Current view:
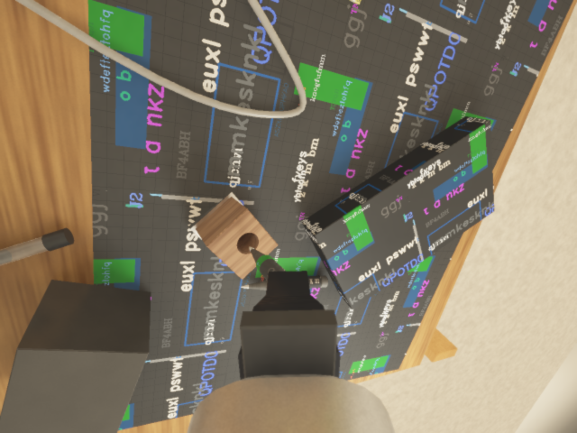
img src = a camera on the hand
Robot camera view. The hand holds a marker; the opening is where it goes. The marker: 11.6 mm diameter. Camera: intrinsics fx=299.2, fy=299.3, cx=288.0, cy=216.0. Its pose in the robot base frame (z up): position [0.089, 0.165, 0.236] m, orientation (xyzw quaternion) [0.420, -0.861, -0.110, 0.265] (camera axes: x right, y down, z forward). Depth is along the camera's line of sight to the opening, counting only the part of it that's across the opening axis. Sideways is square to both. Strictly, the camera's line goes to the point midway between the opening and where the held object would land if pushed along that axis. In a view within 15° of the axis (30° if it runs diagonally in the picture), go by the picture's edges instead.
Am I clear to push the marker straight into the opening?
Yes. It's lined up and straight, so push it straight in.
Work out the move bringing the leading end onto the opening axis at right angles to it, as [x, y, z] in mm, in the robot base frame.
[-0.2, -1.0, -0.1]
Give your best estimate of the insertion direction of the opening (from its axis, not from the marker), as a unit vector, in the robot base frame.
[0.00, 0.16, -0.99]
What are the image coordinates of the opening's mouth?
[247, 243]
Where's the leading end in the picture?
[249, 247]
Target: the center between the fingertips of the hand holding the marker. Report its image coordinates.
[288, 289]
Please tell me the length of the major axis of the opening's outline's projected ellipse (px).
24
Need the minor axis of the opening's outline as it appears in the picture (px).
20
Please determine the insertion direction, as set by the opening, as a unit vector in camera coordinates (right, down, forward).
[-0.48, -0.31, 0.82]
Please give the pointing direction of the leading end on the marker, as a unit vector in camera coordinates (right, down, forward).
[-0.47, -0.31, 0.82]
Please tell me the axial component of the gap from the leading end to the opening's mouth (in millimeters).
5
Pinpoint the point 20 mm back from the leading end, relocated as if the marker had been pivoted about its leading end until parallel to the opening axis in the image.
[261, 259]
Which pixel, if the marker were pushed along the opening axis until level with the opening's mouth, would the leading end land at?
[246, 244]
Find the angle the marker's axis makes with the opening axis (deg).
0
